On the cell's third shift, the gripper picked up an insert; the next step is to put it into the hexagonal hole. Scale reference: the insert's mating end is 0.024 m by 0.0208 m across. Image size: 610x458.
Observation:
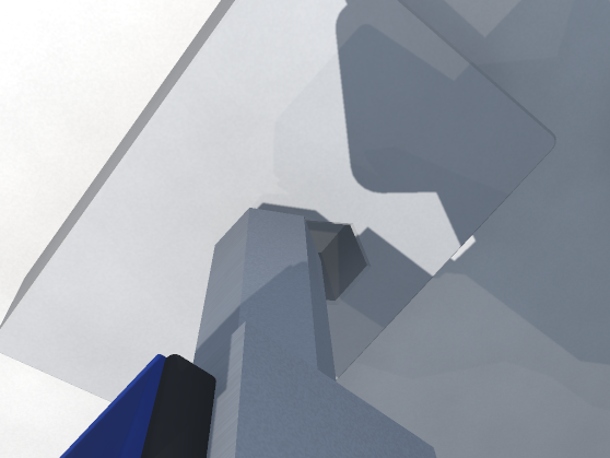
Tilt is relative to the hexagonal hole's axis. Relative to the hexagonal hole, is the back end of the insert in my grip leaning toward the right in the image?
No

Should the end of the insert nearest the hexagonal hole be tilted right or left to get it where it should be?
left

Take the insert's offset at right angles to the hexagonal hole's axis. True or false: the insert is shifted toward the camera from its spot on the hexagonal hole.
True

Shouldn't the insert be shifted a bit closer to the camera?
No

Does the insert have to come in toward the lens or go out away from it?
out

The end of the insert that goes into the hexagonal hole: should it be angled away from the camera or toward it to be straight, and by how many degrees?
Toward the camera, 2°

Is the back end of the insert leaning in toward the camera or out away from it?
toward

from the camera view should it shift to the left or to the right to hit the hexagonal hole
to the right

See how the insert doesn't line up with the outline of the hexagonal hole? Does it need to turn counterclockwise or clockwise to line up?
counterclockwise
